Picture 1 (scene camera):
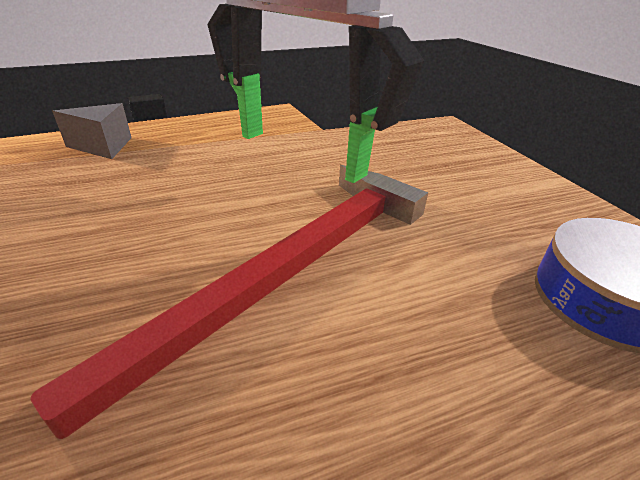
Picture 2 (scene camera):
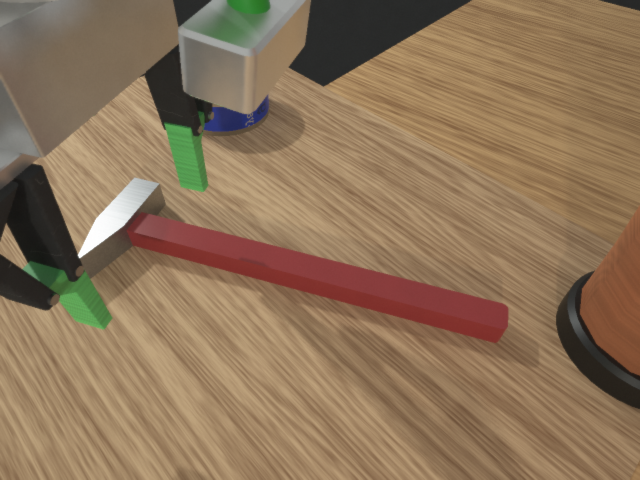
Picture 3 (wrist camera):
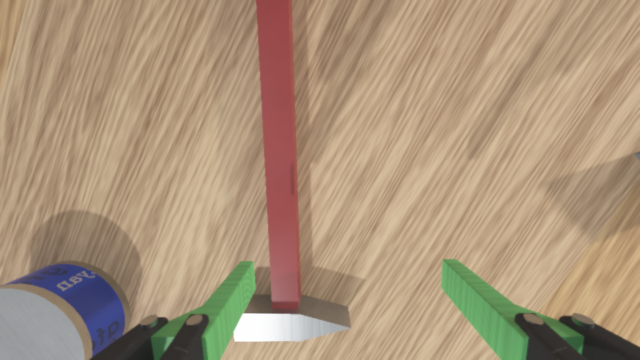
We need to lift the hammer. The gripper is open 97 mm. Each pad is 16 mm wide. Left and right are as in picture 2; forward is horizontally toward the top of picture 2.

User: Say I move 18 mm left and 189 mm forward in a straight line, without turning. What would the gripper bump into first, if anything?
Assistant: Nothing
